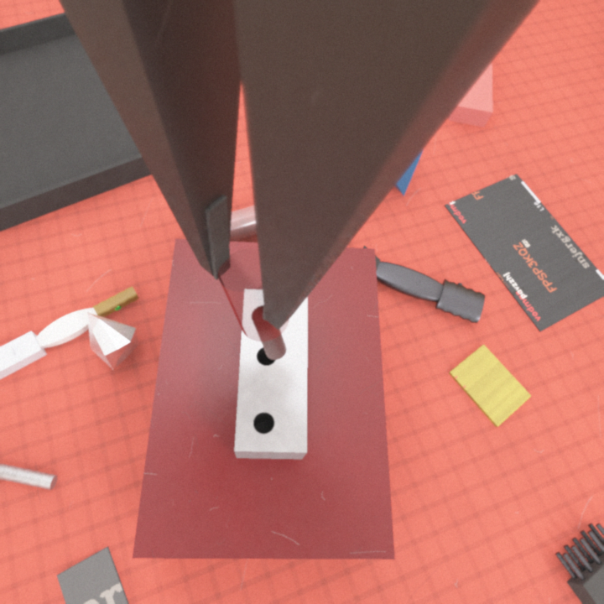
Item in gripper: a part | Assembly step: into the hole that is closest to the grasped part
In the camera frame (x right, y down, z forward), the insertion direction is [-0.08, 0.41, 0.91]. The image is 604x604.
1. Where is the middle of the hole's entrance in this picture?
[266, 356]
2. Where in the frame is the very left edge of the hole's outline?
[256, 355]
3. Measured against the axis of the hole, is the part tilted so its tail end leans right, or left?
Left
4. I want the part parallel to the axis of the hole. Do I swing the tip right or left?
Left
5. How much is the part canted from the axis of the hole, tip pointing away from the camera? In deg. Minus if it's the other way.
-12
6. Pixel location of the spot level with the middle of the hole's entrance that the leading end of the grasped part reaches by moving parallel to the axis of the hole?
[274, 363]
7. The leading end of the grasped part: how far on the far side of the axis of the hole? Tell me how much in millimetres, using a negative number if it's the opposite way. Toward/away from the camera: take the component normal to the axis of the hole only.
-2.2
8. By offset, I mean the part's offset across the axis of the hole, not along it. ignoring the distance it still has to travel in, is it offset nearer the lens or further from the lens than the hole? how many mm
nearer the lens, 2.2 mm
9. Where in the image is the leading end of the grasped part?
[276, 351]
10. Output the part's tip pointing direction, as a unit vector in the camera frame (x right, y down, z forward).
[0.16, 0.59, 0.79]
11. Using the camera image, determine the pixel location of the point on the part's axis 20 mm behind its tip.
[262, 314]
